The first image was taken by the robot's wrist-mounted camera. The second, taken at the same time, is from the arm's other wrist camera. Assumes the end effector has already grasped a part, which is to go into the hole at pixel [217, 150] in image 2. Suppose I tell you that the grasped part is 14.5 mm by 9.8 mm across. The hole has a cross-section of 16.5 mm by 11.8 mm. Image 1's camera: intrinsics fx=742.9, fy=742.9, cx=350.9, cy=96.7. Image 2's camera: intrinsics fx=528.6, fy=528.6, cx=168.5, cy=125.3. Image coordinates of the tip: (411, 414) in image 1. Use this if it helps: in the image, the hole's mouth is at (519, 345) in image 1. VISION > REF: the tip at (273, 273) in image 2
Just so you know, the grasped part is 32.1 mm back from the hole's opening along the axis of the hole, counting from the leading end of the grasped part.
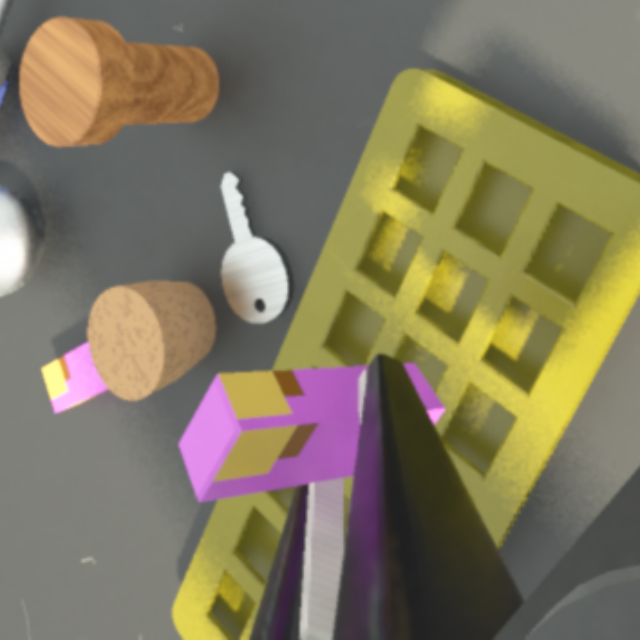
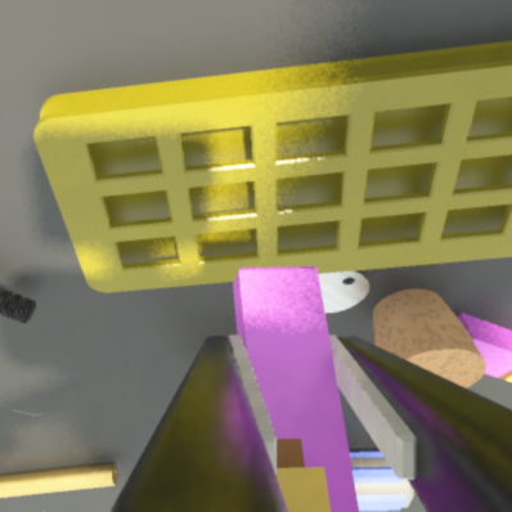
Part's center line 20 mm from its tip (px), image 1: (322, 424)
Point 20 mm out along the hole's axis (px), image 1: (481, 375)
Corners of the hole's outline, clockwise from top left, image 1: (511, 295), (561, 329), (527, 394), (479, 360)
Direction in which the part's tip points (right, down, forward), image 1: [0.76, 0.18, 0.62]
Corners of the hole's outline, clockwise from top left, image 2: (179, 134), (251, 126), (253, 165), (185, 172)
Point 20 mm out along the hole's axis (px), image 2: (225, 212)
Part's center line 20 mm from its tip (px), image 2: (287, 389)
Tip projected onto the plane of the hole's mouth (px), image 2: (251, 163)
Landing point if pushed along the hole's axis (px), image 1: (482, 360)
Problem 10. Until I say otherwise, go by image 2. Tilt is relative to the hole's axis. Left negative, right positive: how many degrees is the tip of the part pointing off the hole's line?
3°
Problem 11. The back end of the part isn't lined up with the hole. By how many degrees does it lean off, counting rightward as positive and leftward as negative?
-3°
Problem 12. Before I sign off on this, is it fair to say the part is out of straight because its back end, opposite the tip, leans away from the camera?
Yes
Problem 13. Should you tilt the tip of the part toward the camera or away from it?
away
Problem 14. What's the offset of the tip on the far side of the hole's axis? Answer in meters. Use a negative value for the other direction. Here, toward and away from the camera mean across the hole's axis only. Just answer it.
0.0057
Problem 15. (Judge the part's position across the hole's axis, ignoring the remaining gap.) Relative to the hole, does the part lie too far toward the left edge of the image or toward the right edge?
It lies too far toward the right edge.
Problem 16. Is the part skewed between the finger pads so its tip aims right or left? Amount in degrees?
1° left
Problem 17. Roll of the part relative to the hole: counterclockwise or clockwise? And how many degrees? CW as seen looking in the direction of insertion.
8° clockwise
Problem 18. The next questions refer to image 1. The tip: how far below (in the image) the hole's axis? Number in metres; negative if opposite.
0.0047
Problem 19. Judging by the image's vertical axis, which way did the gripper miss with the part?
Down
